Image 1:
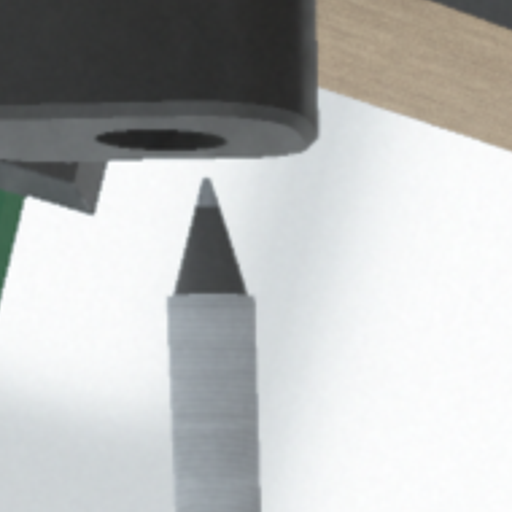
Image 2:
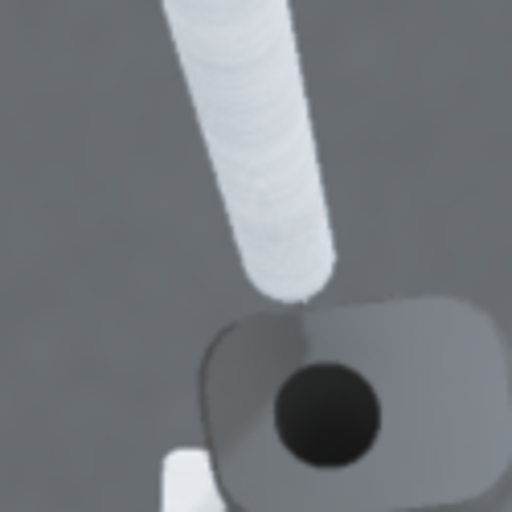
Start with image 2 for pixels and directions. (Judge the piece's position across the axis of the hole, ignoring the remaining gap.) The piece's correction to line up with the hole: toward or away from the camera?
Toward
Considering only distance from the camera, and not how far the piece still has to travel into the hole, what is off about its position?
It is too far from the camera
